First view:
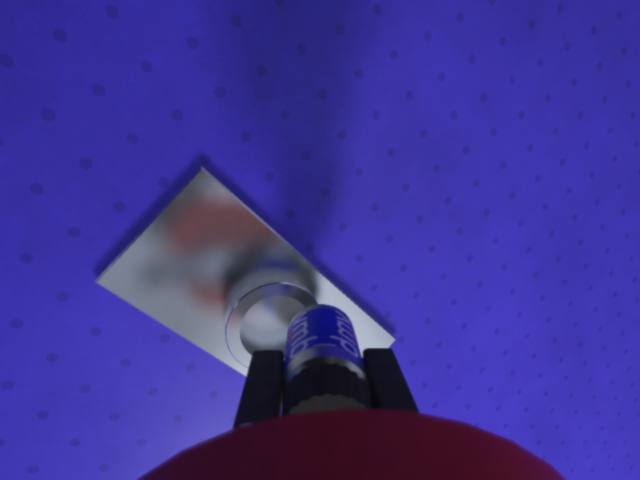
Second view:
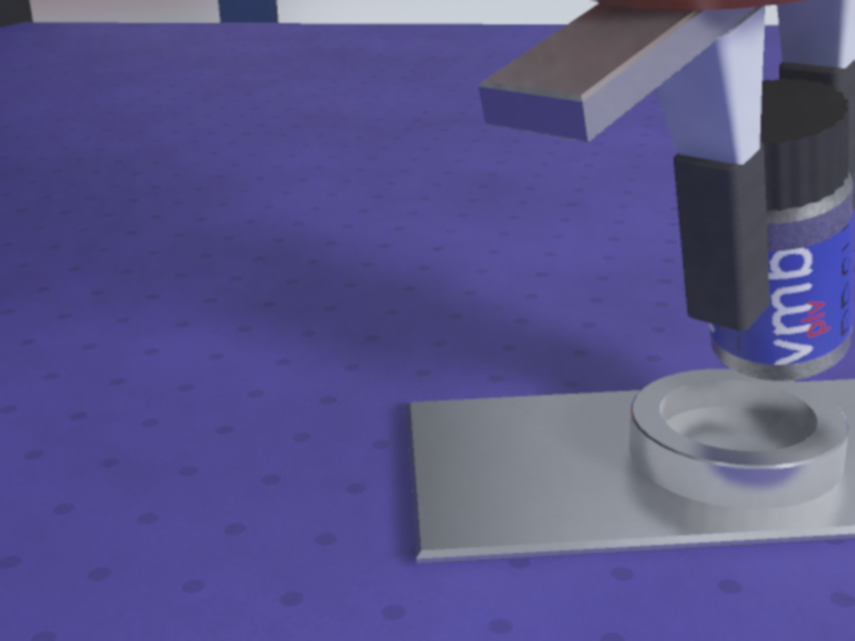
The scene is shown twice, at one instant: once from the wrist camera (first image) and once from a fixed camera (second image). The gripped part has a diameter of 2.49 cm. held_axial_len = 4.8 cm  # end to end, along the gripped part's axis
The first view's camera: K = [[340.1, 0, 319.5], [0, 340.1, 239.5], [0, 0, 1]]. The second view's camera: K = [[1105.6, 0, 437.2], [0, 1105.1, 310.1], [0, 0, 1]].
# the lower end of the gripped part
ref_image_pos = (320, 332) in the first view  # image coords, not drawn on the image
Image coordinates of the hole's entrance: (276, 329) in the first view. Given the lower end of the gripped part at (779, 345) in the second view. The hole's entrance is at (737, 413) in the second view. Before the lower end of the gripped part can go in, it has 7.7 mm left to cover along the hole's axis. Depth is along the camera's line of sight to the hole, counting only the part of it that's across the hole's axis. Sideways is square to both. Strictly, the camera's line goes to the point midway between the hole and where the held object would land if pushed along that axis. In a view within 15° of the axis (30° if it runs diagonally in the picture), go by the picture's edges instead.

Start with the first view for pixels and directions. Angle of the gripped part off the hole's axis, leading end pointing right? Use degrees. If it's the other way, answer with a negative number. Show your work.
Leading end at (320, 332)
30 mm back along its center line: (324, 385)
If it were straight, that would be at (351, 381)
The difference has a component of 25.7 px left
At about 3.47 px/mm, that's 25.7 / 3.47 = 7.4 mm
Its back end leans asin(7.4 / 30) = 14° that way, so its leading end points right
So: 14

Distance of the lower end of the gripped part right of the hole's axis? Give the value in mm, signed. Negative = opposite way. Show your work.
Leading end at (320, 332), hole at (276, 329)
Gap along the axis ≈ 7.7 mm
Pushed straight in, it lands at (314, 322)
Its miss has a component of 37.4 px right
Scale that way ≈ 2.61 px/mm
Offset = 37.4 / 2.61 = 14.3 mm
So: 14.3

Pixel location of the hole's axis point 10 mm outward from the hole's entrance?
(281, 342)

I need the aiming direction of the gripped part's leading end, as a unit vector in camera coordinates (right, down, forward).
[-0.04, -0.25, 0.97]

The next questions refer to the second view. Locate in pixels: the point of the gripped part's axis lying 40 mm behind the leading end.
(773, 154)

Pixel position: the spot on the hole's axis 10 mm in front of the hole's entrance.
(741, 362)

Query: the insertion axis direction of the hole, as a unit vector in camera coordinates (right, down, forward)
[0.03, 0.93, 0.38]

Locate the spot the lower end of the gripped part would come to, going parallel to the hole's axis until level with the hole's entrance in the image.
(776, 383)

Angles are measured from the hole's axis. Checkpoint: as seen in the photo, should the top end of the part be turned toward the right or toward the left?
right

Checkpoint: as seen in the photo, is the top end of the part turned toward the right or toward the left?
left

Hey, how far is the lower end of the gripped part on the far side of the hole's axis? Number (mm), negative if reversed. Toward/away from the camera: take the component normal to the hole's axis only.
14.1

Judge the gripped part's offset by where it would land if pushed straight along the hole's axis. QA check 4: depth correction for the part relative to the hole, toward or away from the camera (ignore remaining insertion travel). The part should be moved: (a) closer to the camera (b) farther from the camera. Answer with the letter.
a
